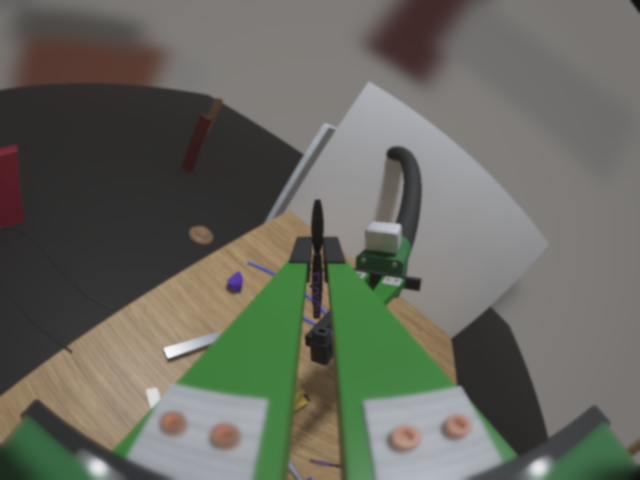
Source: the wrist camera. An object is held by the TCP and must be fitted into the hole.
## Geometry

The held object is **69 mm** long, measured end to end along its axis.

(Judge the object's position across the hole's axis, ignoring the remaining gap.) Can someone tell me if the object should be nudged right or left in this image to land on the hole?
It should be nudged right.

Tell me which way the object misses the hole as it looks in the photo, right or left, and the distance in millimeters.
Left, 2.8 millimeters
